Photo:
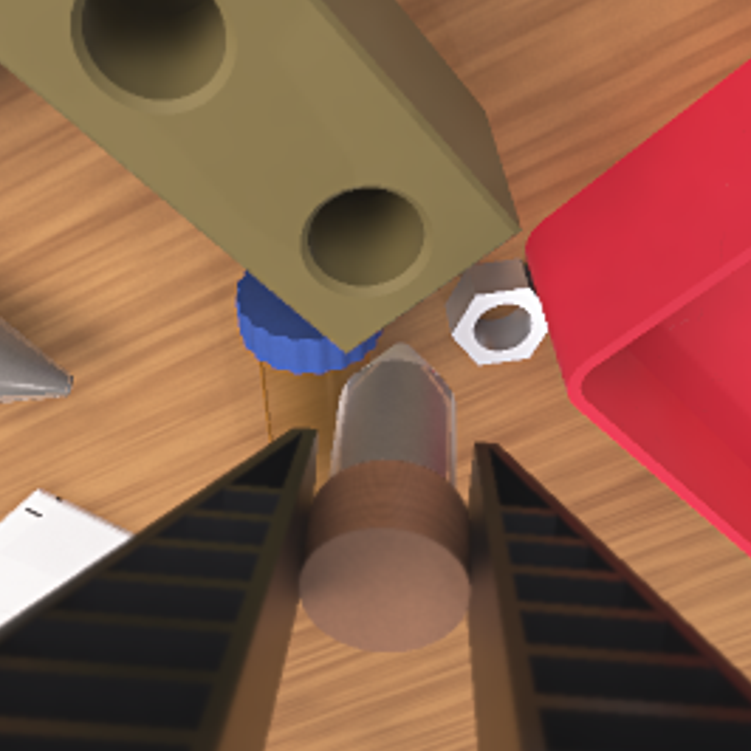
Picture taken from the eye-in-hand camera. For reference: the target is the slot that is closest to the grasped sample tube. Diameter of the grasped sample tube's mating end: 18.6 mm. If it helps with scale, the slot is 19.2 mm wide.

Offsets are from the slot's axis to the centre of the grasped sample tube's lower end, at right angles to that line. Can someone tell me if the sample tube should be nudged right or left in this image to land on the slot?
It should be nudged left.
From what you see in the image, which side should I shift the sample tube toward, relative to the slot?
The left
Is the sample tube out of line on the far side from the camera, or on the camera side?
On the far side from the camera, 15.4 mm.
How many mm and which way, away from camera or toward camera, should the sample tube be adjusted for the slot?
15.4 mm toward the camera.
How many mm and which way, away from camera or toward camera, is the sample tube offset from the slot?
15.4 mm away from the camera.
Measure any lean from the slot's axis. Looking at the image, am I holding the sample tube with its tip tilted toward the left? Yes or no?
No
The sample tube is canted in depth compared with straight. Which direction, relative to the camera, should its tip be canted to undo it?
Toward the camera
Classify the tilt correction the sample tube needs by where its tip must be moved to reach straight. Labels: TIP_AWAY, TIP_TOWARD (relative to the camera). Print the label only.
TIP_TOWARD
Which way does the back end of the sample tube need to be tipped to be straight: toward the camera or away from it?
The back end needs to be tipped away from the camera.
